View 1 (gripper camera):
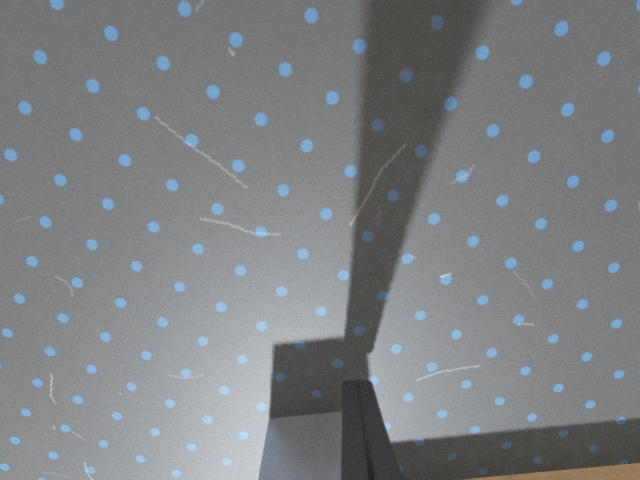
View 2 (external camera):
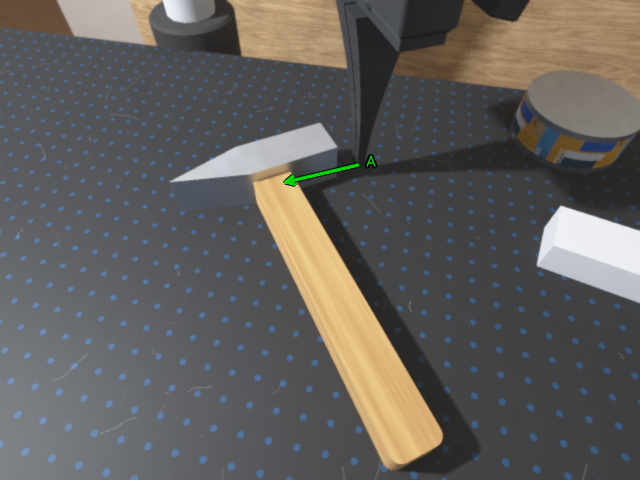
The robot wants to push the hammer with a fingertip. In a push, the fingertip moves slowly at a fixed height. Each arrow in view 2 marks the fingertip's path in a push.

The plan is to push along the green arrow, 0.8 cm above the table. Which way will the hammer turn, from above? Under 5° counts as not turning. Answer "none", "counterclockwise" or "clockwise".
none
